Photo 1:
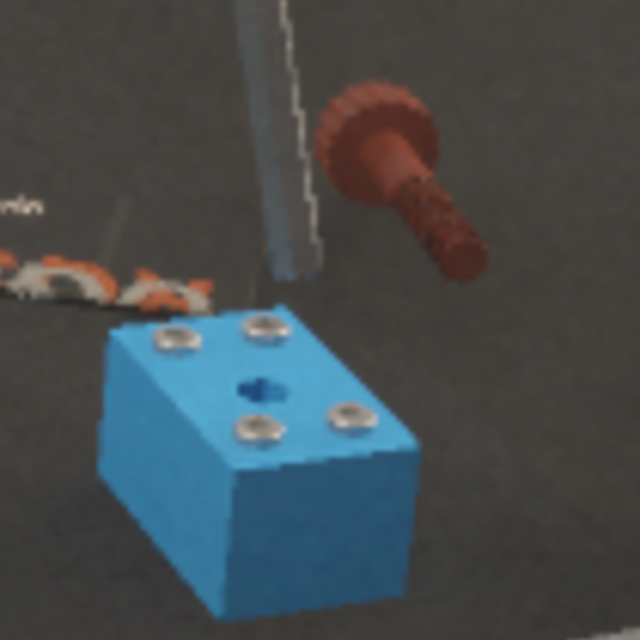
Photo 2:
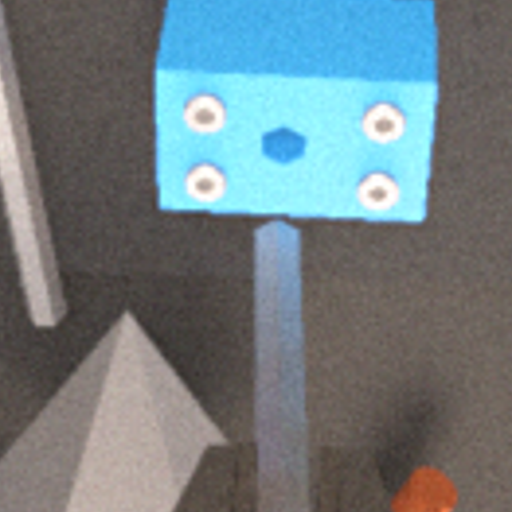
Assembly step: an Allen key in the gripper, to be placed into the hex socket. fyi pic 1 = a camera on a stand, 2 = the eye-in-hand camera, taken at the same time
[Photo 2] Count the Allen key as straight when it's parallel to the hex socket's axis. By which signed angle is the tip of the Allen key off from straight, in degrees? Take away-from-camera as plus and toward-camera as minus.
+12°
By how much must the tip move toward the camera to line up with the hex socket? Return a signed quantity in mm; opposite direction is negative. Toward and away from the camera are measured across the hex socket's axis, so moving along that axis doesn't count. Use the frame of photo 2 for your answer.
2
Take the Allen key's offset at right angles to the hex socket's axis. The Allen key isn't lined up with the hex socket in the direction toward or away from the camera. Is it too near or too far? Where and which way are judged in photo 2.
Too far
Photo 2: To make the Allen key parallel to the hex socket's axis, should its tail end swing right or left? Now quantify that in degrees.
left, 3°
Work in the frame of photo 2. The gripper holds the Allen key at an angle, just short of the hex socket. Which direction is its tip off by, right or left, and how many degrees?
Left, 3 degrees
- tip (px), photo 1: (297, 270)
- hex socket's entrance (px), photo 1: (263, 391)
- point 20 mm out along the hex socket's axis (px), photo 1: (280, 211)
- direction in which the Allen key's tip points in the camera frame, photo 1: [0.18, 0.90, 0.38]
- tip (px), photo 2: (276, 238)
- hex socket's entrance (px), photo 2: (283, 145)
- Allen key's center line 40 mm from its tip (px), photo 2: (280, 462)
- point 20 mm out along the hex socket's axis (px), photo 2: (274, 263)
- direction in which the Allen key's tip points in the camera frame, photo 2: [-0.03, -0.48, 0.88]
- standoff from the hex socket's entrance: 13 mm
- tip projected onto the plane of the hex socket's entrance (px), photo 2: (282, 162)
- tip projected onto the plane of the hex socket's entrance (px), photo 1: (286, 388)
